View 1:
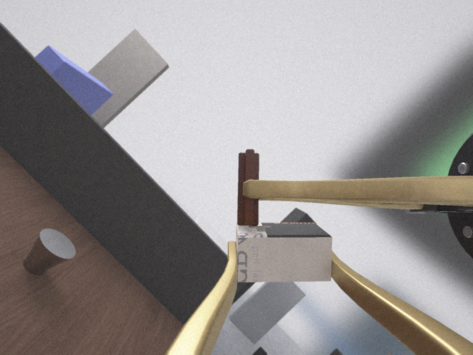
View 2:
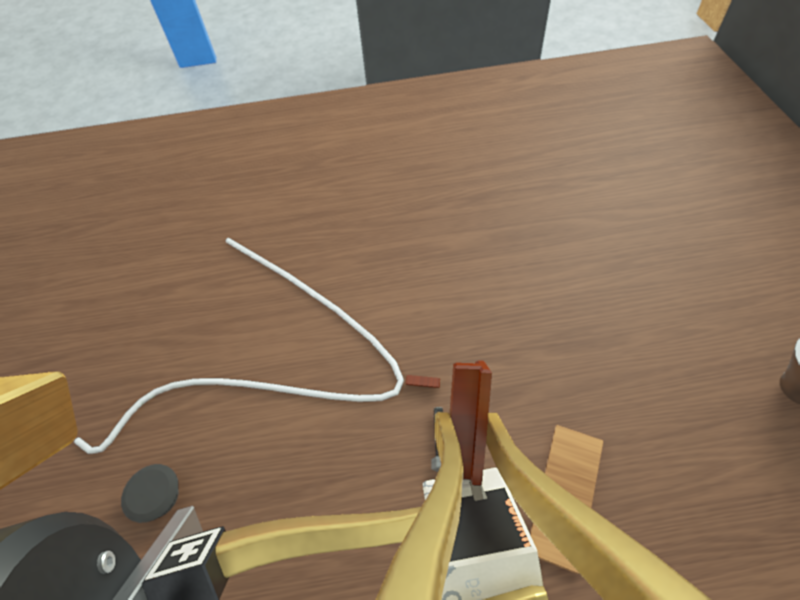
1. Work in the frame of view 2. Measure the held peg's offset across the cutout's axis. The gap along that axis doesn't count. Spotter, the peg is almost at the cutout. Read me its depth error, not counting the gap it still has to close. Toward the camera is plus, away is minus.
-5 mm
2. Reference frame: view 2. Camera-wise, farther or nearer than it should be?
Farther
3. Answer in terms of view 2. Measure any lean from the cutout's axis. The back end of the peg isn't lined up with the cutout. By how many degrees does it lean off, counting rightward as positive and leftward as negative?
+14°
